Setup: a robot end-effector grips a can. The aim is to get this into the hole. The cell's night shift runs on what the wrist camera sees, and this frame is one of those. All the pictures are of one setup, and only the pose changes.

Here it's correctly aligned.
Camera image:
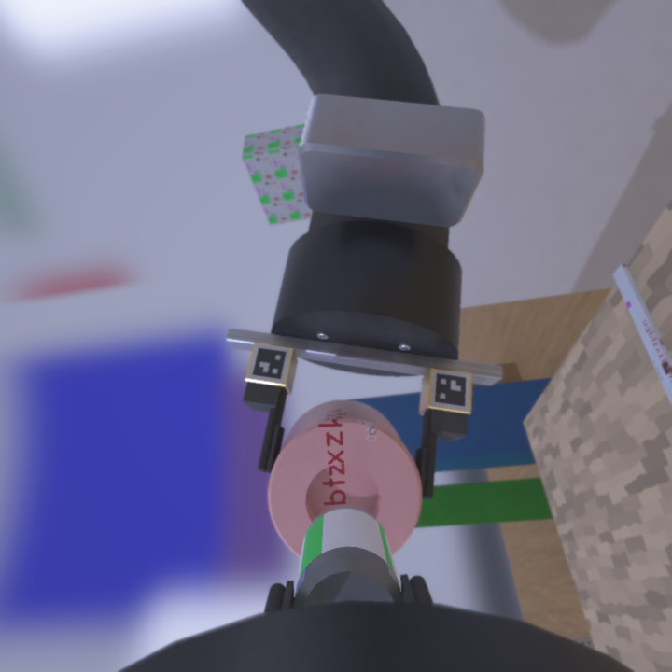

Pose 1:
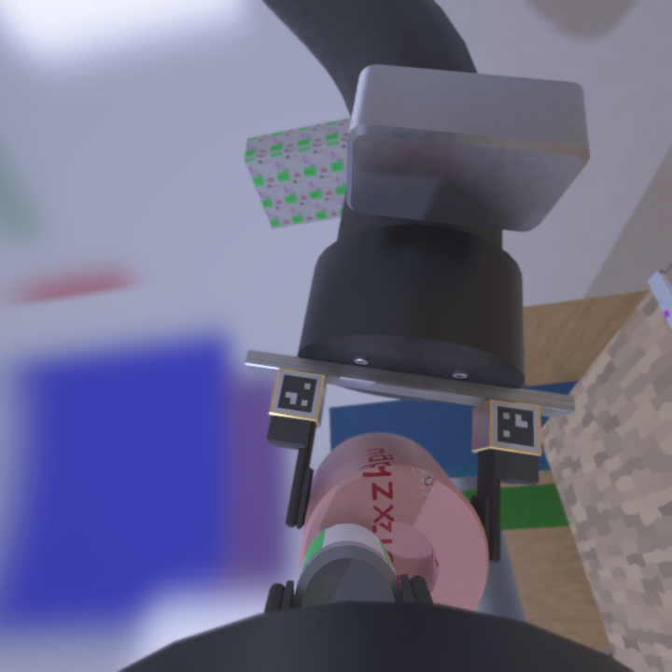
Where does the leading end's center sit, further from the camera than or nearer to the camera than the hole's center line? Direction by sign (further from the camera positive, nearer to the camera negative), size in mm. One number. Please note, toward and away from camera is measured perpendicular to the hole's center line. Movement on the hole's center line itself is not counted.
-4.1

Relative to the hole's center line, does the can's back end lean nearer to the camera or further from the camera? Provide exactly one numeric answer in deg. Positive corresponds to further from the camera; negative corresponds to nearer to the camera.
-15

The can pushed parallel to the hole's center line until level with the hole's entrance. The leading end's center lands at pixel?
x=346, y=561

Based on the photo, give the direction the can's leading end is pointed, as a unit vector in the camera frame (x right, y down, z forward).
[0.01, 0.26, 0.97]

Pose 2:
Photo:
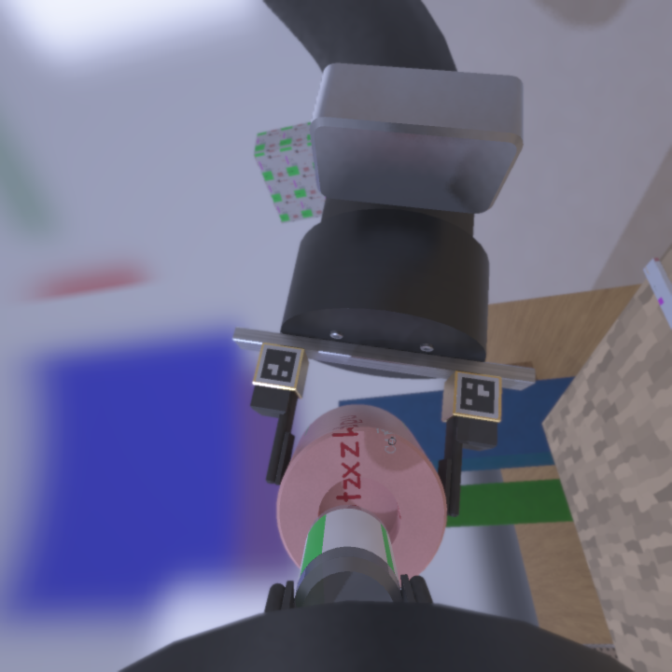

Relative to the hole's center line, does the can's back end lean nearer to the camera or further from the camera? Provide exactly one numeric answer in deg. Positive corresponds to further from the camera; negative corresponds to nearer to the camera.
0

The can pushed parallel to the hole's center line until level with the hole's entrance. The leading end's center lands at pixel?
x=347, y=518

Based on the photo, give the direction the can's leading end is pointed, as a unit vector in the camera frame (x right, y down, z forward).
[0.03, 0.00, 1.00]

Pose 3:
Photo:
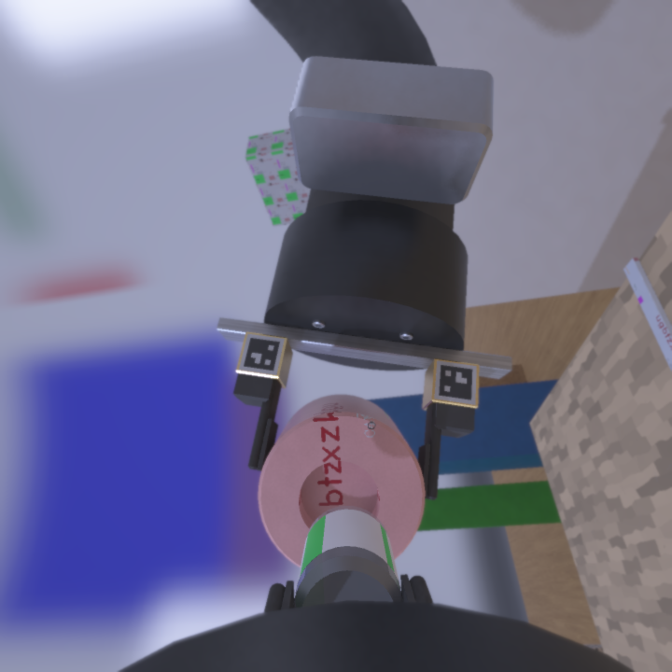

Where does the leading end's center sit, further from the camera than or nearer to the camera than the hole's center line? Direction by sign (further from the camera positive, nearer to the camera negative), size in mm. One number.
5.0

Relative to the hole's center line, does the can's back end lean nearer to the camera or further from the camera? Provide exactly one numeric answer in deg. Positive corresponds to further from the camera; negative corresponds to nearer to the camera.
-1

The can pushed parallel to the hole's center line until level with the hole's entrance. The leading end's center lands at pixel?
x=346, y=516

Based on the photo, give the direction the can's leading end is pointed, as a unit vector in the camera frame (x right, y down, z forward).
[0.02, 0.01, 1.00]
